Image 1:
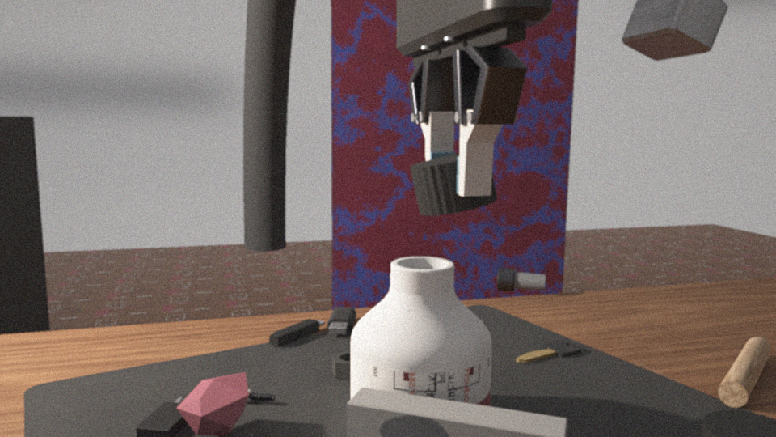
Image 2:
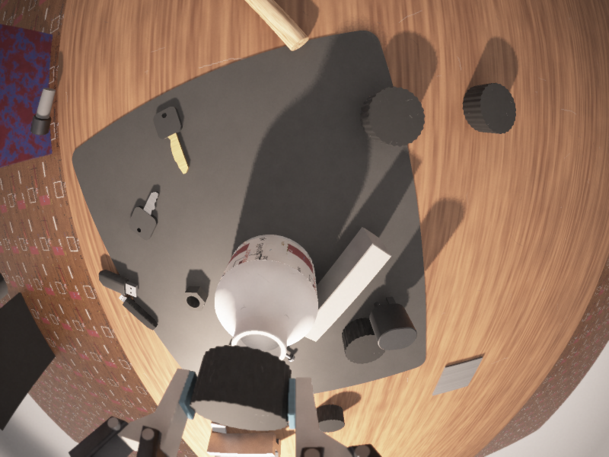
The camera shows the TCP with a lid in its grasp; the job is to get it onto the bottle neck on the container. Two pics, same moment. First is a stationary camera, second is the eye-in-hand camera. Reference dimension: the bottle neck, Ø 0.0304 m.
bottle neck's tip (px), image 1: (422, 263)
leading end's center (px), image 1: (458, 205)
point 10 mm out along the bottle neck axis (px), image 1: (423, 242)
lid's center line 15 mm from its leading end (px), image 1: (452, 175)
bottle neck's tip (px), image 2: (258, 350)
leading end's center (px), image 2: (246, 368)
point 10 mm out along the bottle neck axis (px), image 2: (256, 363)
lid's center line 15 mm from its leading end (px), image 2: (241, 400)
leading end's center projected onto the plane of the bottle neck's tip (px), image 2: (255, 326)
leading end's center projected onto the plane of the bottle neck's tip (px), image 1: (456, 261)

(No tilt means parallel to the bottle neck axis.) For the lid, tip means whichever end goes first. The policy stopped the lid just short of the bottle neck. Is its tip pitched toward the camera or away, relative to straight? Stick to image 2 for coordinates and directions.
Its tip is pitched toward the camera.

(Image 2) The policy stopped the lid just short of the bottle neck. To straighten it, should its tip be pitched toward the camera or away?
Its tip should be pitched away from the camera.

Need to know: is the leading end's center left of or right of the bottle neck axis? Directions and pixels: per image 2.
left

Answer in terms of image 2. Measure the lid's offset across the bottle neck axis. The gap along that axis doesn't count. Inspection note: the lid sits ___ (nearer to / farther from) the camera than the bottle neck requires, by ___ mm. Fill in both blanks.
Nearer to, 17.1 mm
